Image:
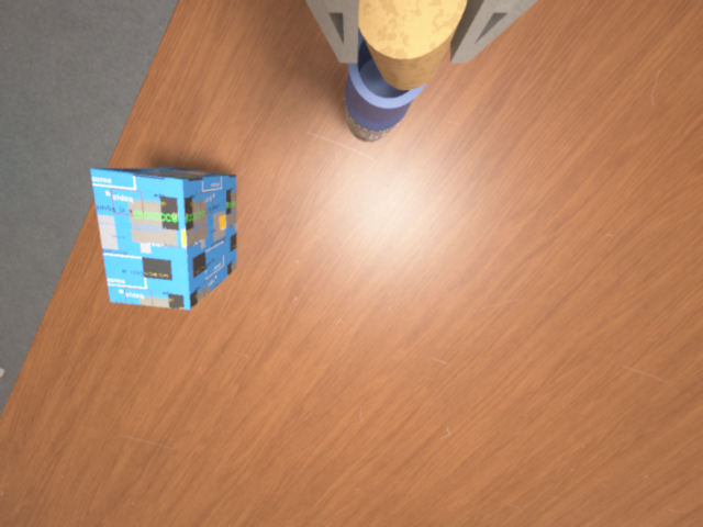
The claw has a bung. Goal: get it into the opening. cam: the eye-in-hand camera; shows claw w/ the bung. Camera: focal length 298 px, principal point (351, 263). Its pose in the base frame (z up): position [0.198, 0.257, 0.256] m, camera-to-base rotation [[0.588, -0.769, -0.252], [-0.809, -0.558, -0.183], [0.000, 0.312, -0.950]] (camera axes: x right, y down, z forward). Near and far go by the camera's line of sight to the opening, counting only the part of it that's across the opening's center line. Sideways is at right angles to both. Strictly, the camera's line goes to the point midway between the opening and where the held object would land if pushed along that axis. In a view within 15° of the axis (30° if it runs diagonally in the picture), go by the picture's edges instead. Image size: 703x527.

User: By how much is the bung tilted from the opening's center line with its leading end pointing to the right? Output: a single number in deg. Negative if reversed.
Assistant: 9.8
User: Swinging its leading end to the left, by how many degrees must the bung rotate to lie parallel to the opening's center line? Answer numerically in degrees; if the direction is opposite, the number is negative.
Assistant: 9.8
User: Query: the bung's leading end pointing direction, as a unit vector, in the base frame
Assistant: [0.09, -0.16, -0.98]
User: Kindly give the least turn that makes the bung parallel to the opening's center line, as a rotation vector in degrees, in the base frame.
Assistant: [9, 5, 0]
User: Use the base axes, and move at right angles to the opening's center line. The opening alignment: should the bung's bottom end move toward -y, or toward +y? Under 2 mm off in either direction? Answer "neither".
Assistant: +y
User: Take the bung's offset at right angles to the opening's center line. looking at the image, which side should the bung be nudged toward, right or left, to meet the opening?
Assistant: left
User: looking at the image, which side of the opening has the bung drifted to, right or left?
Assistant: right
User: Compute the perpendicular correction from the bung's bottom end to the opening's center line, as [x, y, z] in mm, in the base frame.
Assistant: [-1.6, 4.5, 0.0]
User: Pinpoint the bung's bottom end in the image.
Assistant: (409, 53)
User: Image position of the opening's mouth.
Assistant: (390, 61)
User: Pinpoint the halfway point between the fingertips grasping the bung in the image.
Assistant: (403, 32)
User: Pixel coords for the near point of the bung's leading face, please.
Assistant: (394, 87)
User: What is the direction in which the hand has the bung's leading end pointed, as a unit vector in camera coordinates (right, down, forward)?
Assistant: [0.18, -0.29, 0.94]
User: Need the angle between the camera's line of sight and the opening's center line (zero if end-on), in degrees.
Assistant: 17.1
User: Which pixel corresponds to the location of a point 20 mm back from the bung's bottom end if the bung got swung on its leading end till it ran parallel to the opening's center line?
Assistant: (423, 25)
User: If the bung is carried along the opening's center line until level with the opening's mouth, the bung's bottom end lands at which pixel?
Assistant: (403, 65)
